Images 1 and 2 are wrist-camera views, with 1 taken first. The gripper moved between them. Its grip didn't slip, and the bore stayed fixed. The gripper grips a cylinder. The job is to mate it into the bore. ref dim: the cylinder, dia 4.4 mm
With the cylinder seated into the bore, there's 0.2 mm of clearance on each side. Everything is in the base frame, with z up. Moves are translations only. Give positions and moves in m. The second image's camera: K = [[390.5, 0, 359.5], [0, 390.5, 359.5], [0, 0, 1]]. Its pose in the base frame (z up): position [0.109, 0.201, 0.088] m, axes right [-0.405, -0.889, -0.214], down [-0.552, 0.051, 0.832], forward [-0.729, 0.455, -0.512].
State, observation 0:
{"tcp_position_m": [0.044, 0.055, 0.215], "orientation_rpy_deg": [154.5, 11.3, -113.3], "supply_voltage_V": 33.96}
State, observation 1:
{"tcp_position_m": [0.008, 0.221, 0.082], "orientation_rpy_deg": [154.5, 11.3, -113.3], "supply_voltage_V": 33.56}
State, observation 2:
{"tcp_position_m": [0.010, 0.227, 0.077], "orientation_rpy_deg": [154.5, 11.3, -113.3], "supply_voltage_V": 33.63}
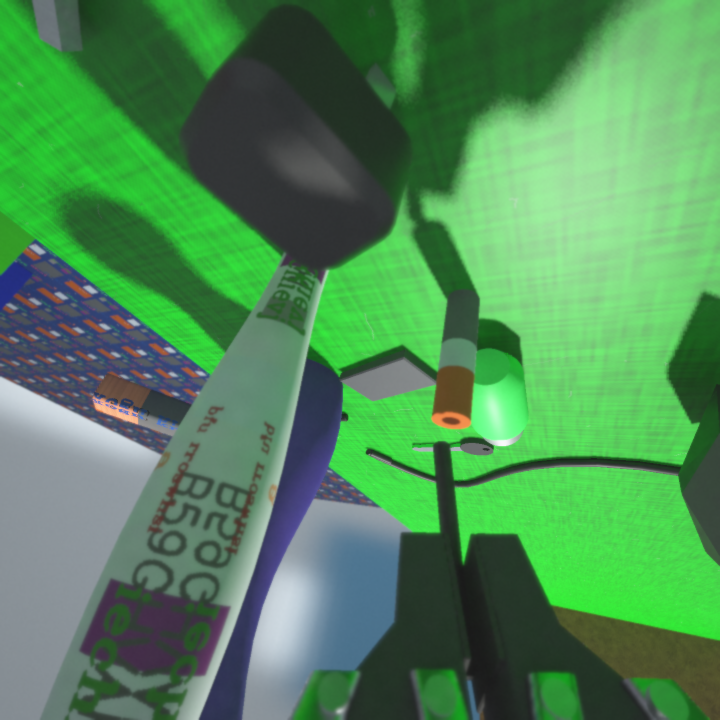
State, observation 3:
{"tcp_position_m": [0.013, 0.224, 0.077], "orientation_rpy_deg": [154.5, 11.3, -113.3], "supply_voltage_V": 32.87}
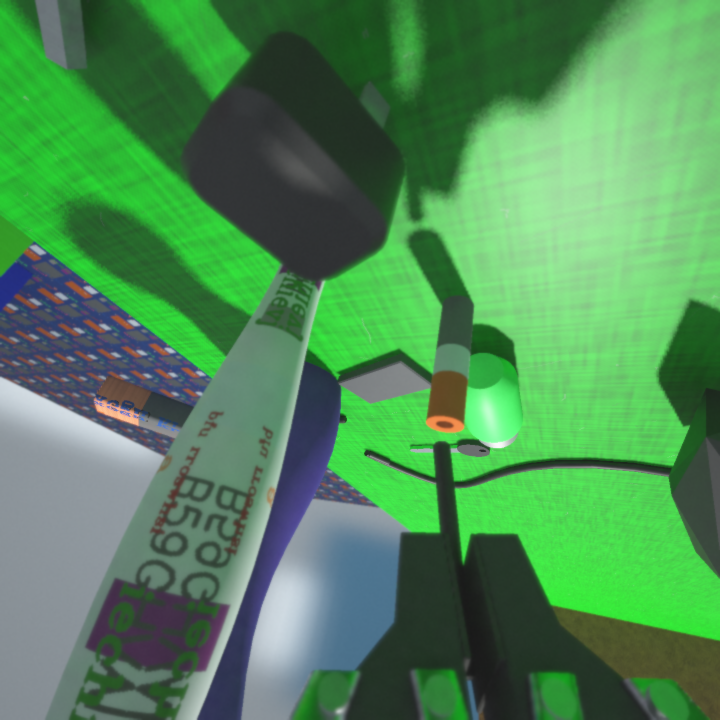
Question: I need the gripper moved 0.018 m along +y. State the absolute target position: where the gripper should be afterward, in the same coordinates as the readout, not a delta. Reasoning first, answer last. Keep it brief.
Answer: Now at [0.013, 0.224, 0.077]
Move by [0.000, 0.018, 0.000]
x: 0.013 + 0.000 = 0.013
y: 0.224 + 0.018 = 0.242
z: 0.077 + 0.000 = 0.077
Answer: [0.013, 0.242, 0.077]

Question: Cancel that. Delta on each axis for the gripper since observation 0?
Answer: [-0.031, 0.169, -0.138]
